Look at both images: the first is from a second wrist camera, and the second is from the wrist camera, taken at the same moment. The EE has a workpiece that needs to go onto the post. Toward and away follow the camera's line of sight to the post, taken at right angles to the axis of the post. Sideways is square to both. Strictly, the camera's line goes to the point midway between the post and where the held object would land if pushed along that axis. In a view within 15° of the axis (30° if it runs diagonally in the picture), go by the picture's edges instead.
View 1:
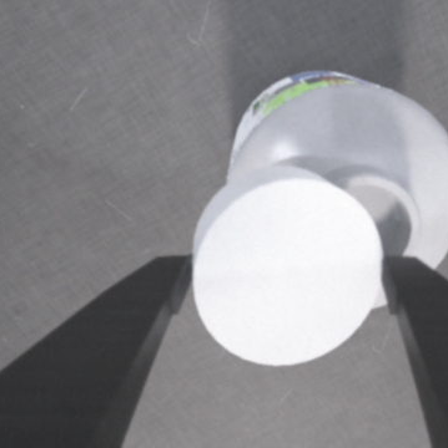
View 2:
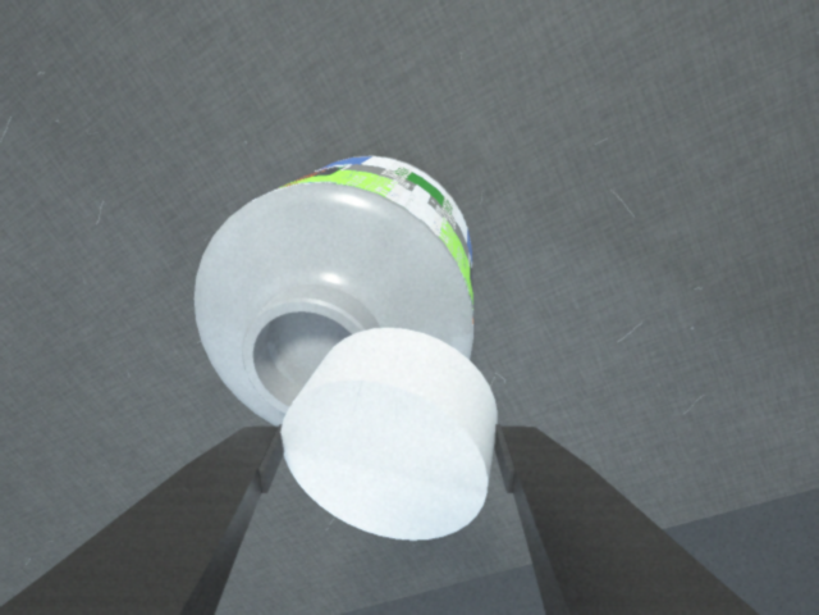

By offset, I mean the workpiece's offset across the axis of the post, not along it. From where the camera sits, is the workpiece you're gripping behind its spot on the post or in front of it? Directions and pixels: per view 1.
In front
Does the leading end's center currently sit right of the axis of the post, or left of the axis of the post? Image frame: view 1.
left
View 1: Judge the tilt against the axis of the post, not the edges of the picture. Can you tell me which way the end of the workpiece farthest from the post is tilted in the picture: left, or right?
Right
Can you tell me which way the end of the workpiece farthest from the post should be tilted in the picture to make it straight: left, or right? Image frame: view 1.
Left
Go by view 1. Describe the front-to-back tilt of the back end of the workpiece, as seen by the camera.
Leaning toward the camera
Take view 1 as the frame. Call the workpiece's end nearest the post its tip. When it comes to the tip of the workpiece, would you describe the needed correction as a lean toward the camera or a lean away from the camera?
Toward
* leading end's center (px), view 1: [277, 245]
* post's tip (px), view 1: [362, 232]
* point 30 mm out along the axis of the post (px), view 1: [396, 290]
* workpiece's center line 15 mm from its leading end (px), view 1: [290, 269]
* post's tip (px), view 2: [309, 364]
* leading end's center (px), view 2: [404, 406]
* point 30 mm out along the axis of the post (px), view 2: [261, 443]
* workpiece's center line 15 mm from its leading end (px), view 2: [384, 456]
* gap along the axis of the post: 11.1 mm
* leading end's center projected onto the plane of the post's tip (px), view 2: [409, 380]
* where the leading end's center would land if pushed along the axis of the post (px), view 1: [275, 227]
